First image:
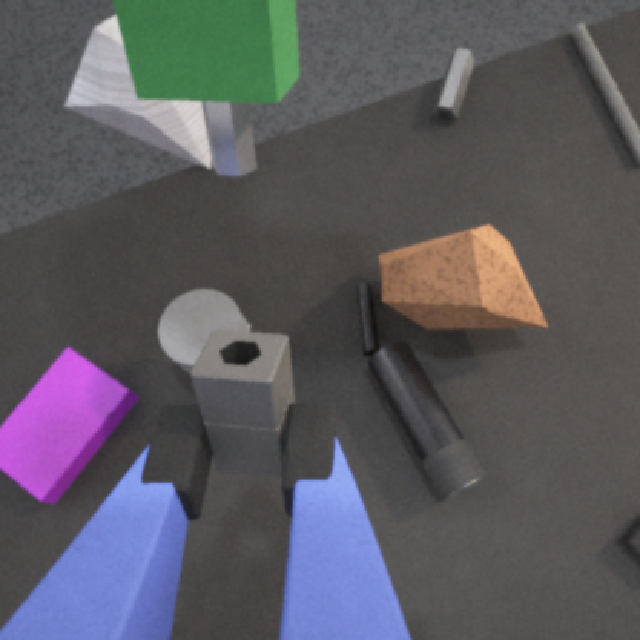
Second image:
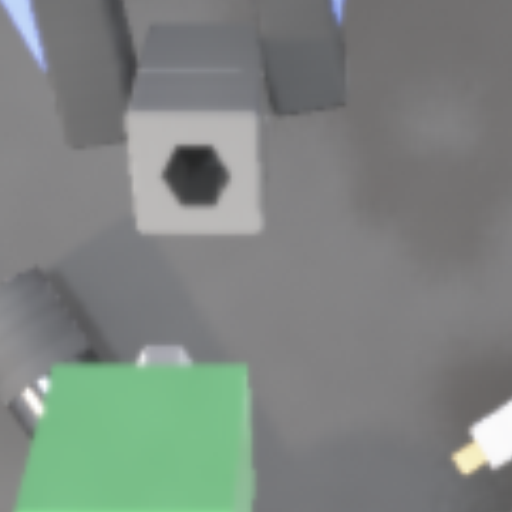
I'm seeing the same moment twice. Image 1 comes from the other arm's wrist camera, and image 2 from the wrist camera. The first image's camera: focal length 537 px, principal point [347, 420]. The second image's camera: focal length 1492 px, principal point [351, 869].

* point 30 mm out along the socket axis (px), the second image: [171, 324]

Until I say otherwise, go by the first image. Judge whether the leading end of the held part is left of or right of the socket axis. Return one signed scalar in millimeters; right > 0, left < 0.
+3.7

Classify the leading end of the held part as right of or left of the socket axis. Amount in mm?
right, 3.7 mm

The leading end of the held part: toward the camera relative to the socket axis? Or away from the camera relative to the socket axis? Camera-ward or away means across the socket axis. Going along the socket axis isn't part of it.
away
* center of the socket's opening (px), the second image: [196, 176]
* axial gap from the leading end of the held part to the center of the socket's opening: 26.3 mm
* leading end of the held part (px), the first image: [235, 168]
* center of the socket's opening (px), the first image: [240, 352]
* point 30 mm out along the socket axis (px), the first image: [203, 157]

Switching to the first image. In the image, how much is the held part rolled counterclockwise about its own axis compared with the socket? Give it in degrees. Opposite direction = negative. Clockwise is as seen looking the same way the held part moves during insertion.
0
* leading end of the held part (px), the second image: [166, 371]
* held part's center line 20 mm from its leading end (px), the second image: [145, 495]
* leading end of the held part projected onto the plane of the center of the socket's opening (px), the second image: [187, 239]
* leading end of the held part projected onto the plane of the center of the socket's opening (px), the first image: [259, 329]
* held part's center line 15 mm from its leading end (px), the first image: [214, 34]
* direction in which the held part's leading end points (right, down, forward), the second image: [0.00, -0.75, 0.67]
